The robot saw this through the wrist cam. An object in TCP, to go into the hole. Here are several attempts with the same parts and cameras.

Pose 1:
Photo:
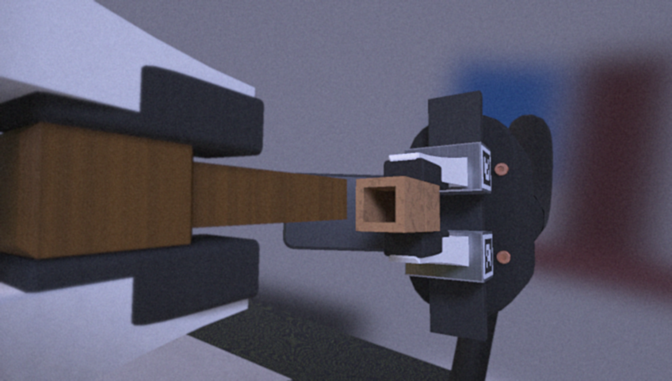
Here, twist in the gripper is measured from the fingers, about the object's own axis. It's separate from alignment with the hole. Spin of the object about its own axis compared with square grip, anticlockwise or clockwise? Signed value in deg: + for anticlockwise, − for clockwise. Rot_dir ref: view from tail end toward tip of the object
+2
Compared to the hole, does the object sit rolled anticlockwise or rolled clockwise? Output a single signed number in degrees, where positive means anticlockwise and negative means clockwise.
-1
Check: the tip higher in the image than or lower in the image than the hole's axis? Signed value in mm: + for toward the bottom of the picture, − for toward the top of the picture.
0.0
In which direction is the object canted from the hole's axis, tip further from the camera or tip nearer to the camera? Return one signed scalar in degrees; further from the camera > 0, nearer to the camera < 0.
0
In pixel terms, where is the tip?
(330, 199)
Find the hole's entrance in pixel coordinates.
(379, 204)
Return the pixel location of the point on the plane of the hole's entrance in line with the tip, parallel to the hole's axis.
(379, 204)

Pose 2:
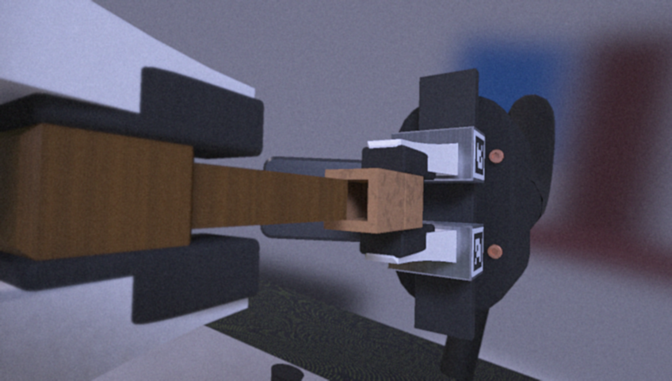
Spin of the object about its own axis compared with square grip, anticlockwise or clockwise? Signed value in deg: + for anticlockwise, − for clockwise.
0
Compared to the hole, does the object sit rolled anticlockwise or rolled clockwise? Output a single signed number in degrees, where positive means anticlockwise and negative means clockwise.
0
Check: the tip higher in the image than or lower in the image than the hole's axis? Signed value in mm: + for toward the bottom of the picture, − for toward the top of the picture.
0.0
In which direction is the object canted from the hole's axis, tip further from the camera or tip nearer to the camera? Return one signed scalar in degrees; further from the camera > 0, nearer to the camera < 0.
0
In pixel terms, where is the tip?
(330, 199)
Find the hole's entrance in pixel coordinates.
(349, 199)
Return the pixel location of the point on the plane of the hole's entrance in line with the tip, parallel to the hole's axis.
(349, 199)

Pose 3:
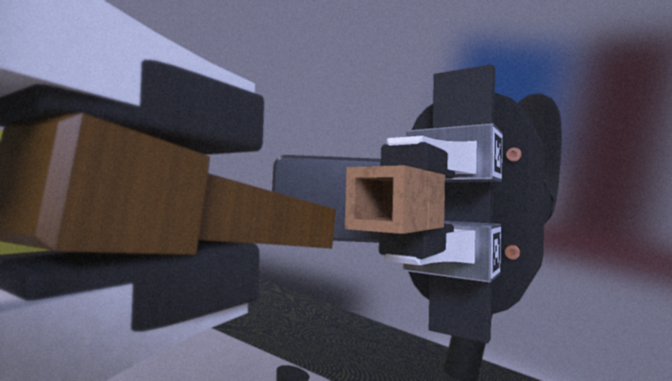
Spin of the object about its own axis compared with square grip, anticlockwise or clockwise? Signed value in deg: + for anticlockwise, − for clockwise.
0
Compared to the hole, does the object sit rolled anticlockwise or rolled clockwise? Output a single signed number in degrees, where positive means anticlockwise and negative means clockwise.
0
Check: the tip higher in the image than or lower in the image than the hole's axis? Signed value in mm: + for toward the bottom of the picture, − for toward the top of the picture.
+5.4
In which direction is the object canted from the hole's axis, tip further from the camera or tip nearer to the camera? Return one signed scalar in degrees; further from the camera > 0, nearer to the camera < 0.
+7
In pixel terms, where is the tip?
(317, 227)
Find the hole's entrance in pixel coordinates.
(373, 198)
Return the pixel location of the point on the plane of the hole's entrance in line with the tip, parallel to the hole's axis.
(337, 226)

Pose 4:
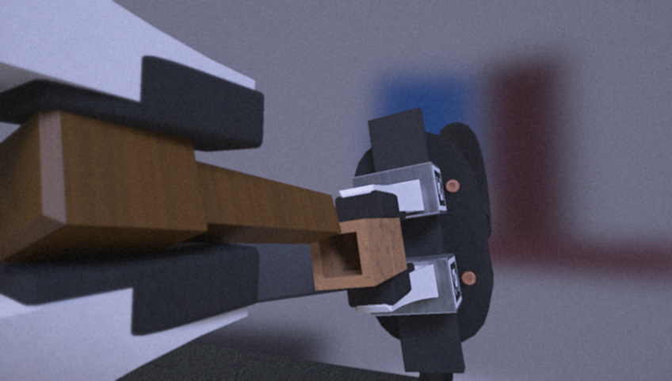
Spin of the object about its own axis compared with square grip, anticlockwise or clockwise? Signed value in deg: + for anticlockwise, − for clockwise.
+21
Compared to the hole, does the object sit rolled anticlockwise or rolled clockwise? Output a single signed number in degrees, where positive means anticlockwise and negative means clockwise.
+10
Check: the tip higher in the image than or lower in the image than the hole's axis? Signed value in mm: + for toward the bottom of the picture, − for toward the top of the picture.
-7.5
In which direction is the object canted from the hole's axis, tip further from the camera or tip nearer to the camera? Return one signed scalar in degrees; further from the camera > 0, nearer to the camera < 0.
-3
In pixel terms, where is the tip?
(320, 219)
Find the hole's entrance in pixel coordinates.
(339, 255)
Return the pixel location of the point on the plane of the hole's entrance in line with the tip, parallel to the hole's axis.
(328, 219)

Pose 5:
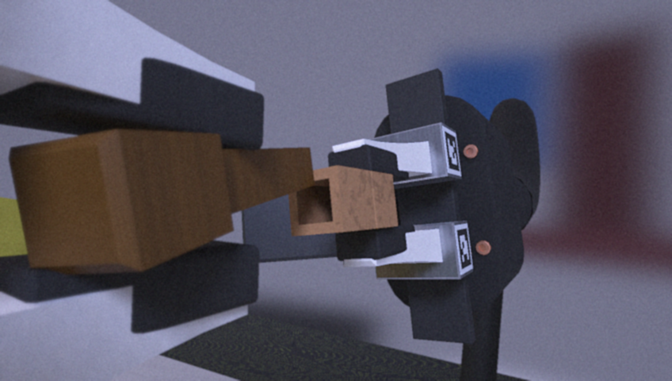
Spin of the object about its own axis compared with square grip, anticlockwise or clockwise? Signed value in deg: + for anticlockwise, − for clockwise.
+7
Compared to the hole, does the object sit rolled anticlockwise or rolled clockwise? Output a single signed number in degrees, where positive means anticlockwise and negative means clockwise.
-3
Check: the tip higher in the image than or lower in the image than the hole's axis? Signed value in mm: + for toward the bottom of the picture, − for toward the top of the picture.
-6.6
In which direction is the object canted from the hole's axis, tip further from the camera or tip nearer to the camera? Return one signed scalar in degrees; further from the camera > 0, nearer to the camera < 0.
+19
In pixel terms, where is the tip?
(294, 168)
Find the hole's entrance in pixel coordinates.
(313, 202)
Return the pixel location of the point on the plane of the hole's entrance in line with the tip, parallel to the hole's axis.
(303, 169)

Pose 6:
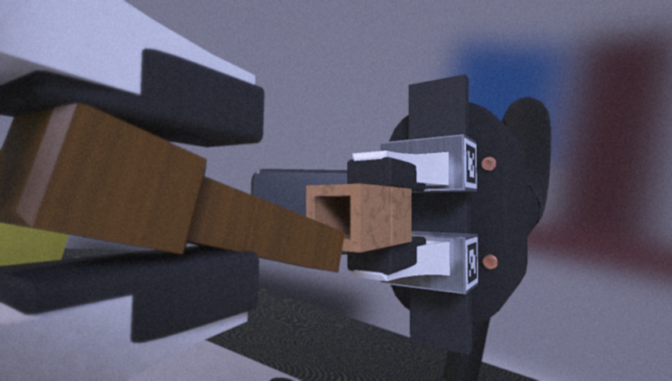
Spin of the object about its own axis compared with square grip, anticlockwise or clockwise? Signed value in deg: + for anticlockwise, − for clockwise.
0
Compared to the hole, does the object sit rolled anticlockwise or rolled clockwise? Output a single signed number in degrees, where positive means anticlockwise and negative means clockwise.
-2
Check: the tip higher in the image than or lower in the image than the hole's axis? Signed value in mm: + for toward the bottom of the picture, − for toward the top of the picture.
+6.3
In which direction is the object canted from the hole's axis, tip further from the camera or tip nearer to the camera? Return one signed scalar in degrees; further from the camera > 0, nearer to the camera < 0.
+3
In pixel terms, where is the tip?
(324, 250)
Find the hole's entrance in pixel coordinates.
(332, 217)
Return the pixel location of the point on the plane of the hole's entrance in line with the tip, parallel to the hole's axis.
(333, 248)

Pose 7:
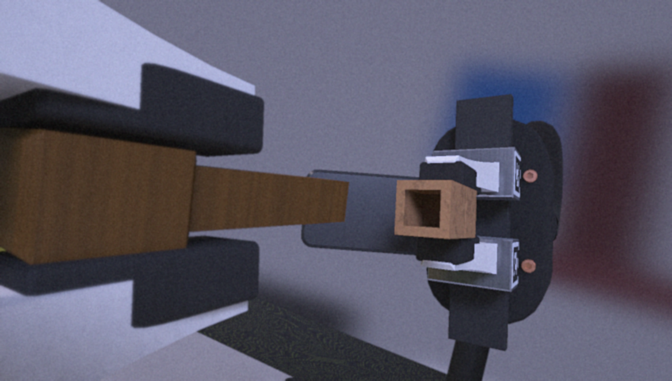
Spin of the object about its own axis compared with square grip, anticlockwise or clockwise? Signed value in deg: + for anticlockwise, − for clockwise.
-6
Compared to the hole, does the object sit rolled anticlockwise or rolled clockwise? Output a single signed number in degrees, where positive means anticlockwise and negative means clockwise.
-6
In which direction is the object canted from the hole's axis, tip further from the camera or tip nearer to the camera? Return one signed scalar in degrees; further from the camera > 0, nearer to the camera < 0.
0
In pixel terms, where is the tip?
(330, 199)
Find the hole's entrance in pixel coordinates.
(421, 208)
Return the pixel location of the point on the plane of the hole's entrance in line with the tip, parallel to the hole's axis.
(382, 206)

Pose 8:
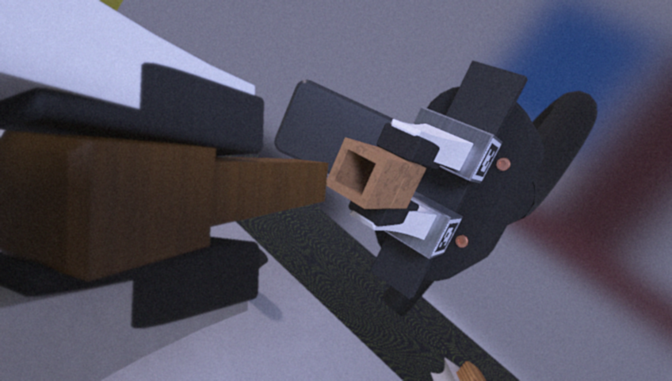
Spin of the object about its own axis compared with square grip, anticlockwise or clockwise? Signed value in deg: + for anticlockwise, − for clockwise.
-7
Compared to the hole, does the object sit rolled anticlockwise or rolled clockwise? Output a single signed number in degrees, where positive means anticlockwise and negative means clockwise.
+19
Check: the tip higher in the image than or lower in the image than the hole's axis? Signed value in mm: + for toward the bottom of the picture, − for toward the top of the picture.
+2.8
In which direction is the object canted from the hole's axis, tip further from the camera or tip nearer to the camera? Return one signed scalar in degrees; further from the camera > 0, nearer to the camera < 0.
+12
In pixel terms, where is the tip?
(309, 179)
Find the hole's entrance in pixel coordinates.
(354, 172)
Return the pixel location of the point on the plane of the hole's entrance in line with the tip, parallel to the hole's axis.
(356, 184)
